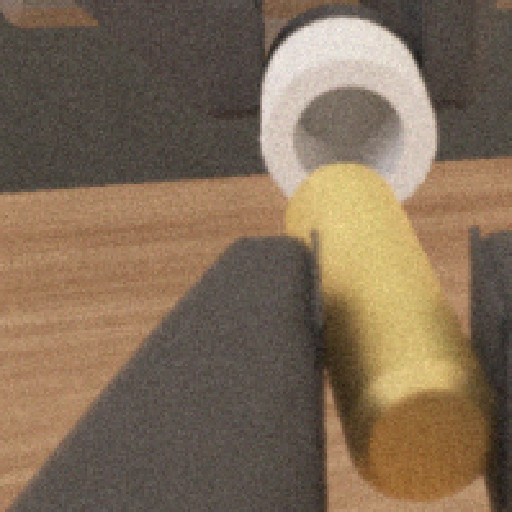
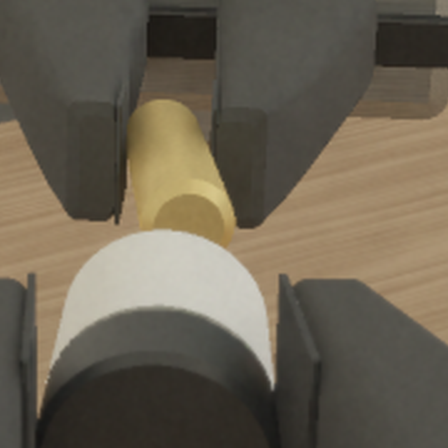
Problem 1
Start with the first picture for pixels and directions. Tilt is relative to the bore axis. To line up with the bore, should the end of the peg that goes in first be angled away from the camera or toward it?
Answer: away
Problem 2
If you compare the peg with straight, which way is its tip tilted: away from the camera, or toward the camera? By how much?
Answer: Toward the camera, 2.5 degrees
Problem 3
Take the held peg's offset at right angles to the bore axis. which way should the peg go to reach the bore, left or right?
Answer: right
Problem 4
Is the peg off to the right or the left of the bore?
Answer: It's off to the left.
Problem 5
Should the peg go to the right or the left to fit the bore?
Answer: It should go to the right.
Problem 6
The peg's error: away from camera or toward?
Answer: Toward the camera.
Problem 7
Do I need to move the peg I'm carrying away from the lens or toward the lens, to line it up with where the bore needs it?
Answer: I need to move it away from the lens.
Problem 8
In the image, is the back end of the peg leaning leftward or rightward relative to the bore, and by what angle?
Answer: Rightward, 5.9°
